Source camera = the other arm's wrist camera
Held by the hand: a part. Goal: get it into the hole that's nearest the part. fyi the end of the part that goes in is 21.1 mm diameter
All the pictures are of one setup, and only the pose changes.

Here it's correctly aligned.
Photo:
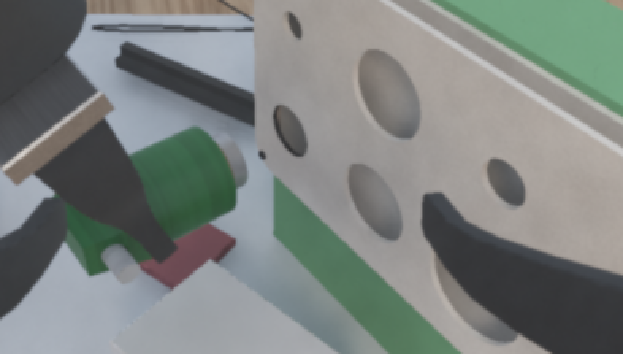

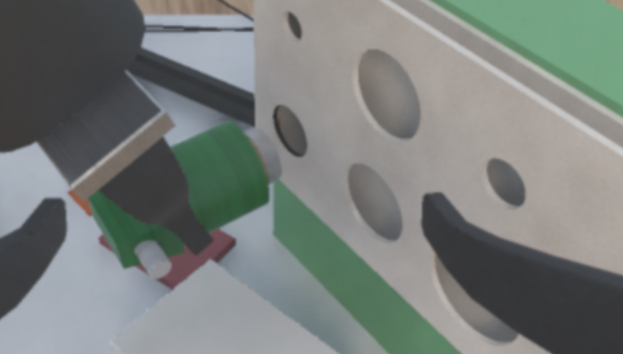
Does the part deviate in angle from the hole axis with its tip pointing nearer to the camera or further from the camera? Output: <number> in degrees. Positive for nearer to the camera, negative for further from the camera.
6.4
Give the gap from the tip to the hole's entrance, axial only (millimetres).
14.1

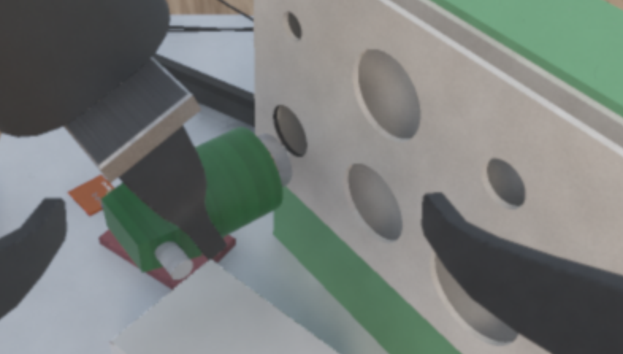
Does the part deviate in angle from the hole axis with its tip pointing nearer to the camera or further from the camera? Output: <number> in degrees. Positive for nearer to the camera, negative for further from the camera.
0.2
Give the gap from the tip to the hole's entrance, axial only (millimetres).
9.8

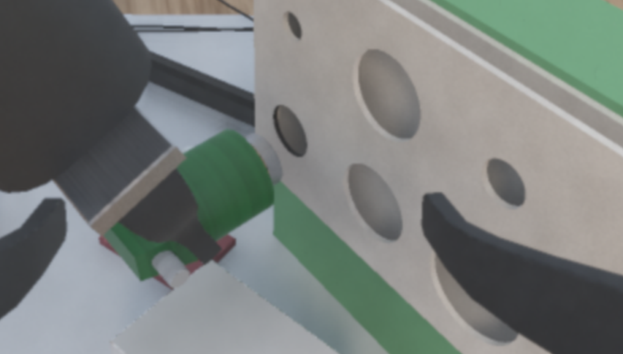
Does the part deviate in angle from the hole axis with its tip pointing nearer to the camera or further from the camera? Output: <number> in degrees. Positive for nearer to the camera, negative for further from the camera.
1.5
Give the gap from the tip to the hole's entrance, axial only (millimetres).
11.2

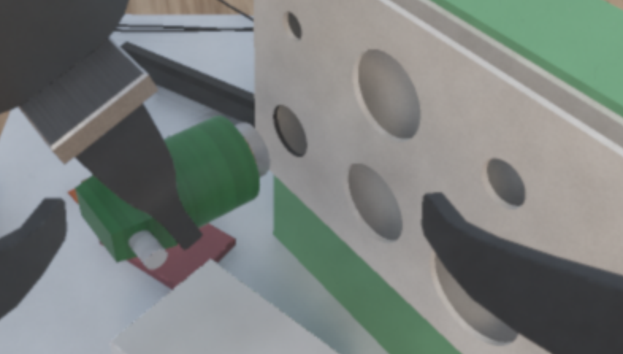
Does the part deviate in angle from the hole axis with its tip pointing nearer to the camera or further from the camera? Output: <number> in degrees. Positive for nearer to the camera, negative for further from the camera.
0.0
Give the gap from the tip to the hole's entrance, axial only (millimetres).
16.2

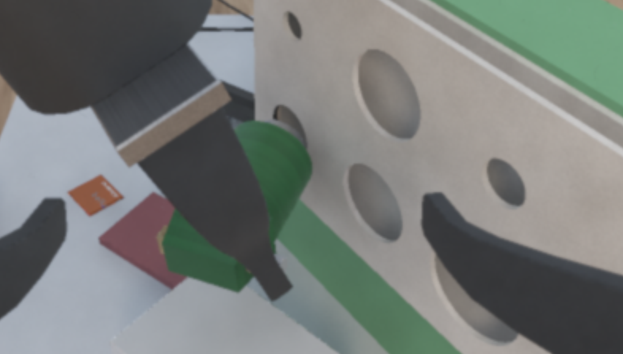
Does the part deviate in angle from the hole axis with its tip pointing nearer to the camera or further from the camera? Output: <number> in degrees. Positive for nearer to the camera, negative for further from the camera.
-20.0
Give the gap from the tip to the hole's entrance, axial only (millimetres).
5.6
